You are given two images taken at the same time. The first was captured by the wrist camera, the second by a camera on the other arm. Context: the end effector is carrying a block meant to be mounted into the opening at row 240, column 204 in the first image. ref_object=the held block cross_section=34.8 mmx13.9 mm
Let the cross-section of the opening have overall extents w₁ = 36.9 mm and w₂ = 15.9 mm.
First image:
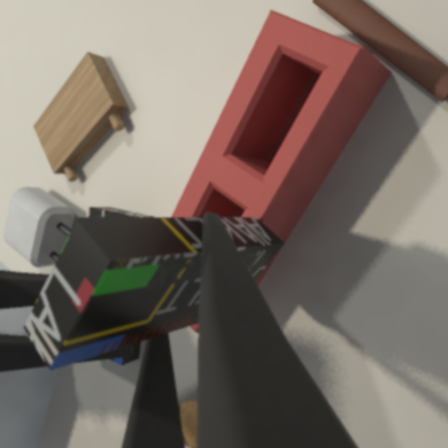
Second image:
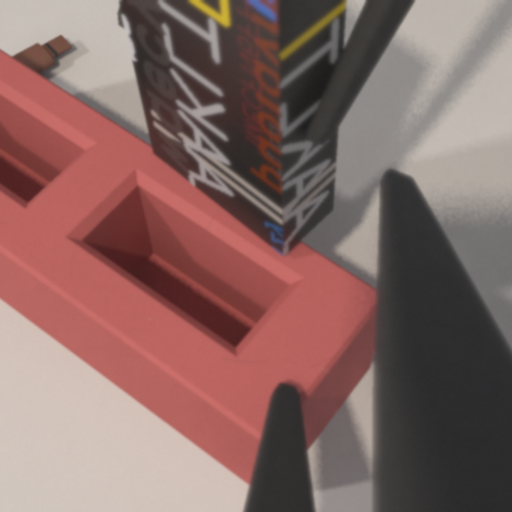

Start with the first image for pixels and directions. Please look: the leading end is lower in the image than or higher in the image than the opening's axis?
Lower
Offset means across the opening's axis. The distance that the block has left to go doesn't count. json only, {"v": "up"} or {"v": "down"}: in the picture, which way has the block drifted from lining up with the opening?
{"v": "down"}
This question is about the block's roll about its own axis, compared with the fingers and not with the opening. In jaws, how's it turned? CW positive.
+6°
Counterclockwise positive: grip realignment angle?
+6°
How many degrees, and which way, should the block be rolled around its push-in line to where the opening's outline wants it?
6° counterclockwise.
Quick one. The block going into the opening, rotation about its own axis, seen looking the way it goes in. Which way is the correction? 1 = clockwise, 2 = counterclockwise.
2
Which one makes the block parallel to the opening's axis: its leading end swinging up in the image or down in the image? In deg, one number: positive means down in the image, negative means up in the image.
-1
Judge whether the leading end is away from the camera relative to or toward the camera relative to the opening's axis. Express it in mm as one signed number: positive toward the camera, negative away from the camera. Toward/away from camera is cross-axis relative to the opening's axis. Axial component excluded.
15.0
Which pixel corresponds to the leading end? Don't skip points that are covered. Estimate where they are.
[242, 266]
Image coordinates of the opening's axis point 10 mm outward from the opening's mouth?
[188, 241]
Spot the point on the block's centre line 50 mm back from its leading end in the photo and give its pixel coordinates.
[150, 282]
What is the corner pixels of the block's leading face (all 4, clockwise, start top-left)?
[256, 218], [283, 242], [228, 312], [206, 287]
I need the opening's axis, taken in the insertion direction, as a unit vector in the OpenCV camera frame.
[0.64, -0.09, 0.77]
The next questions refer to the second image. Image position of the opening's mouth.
[183, 257]
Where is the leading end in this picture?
[241, 182]
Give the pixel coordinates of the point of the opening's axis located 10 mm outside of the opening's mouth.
[178, 228]
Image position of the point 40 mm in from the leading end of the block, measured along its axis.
[227, 31]
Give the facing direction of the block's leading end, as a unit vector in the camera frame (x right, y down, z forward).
[0.00, 0.51, 0.86]
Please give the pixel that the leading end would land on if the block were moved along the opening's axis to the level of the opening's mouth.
[241, 185]
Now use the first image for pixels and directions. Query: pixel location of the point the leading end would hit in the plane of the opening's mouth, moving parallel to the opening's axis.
[243, 266]
